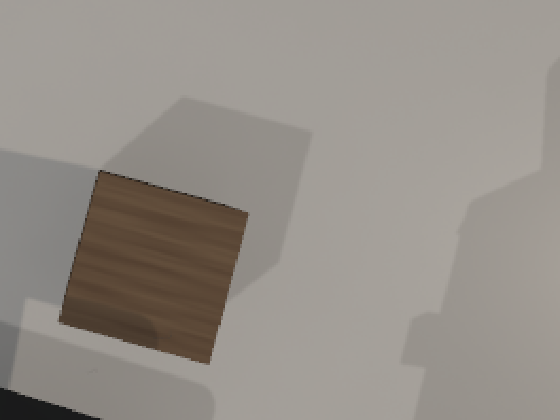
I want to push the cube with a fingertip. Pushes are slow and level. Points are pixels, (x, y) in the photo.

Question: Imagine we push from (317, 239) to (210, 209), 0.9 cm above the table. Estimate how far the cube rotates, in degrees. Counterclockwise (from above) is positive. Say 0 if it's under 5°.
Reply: 11
